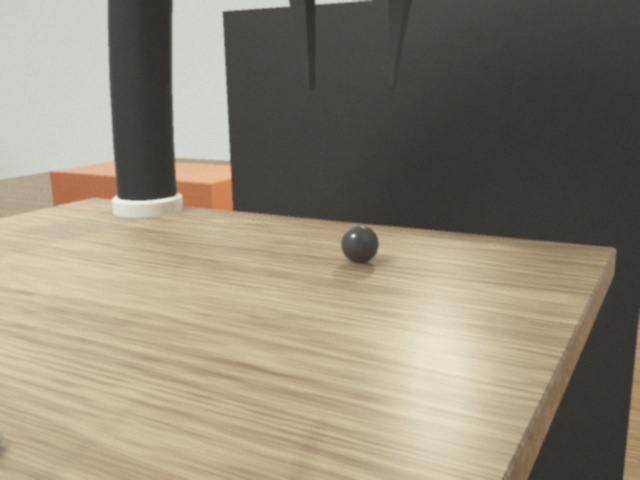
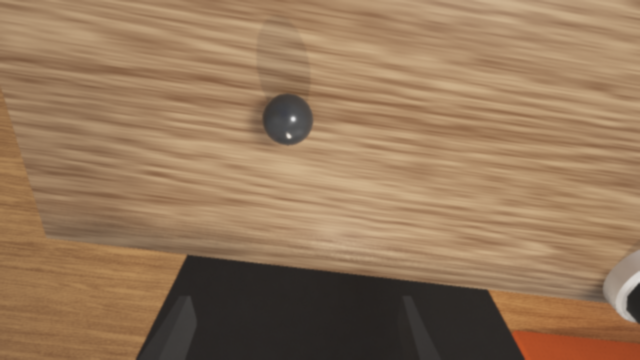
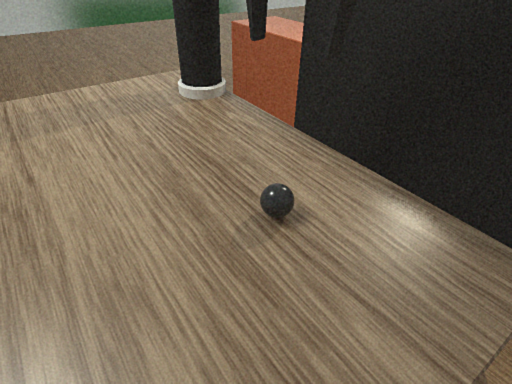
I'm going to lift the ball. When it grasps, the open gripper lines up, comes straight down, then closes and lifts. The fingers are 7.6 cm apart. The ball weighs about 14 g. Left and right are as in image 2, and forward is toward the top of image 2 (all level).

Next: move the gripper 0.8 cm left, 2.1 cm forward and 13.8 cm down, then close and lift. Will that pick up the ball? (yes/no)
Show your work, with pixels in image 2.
Open fingertips: [241, 122] and [352, 122]
Their height above the table: 2.0 cm
Way in: clear.
The fingers overlap it by 1.5 cm from their tips.
Width at the pads: 3.4 cm
Once gripped, the pads press on it about 10° from head-on.
Weight: about 14 g
Center of mass: [287, 119], 0.1 cm horizontally from the middle of where it's gripped
The pads can hold that.
Answer: yes
